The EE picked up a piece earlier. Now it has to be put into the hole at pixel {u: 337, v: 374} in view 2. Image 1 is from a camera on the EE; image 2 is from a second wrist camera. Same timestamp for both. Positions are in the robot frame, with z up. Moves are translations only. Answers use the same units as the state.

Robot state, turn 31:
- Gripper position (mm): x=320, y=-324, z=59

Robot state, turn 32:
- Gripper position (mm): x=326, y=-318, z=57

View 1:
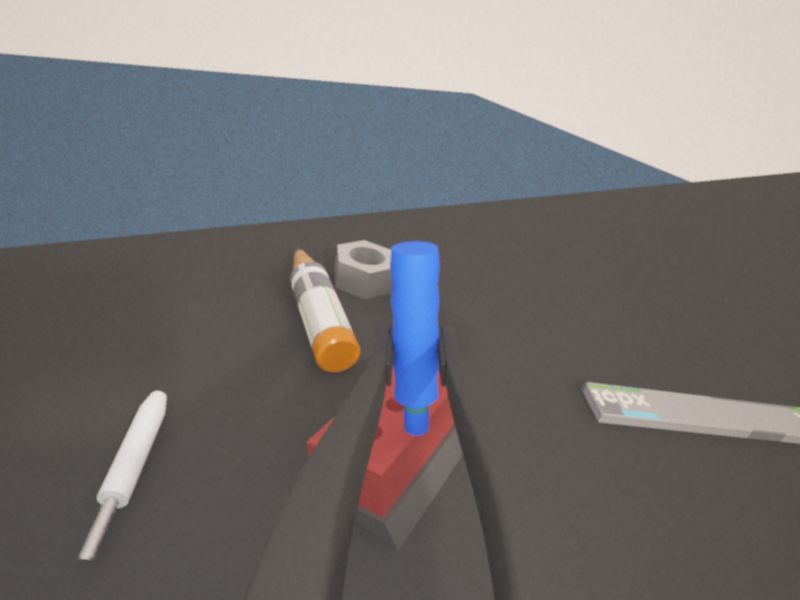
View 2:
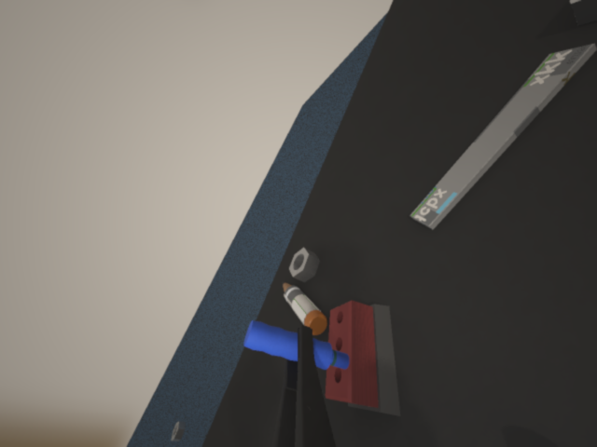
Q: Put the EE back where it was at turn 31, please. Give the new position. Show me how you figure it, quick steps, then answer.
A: Now at x=326, y=-318, z=57
Move by x=-6, y=-6, z=2
x: 326 - 6 = 320
y: -318 - 6 = -324
z: 57 + 2 = 59
So: x=320, y=-324, z=59
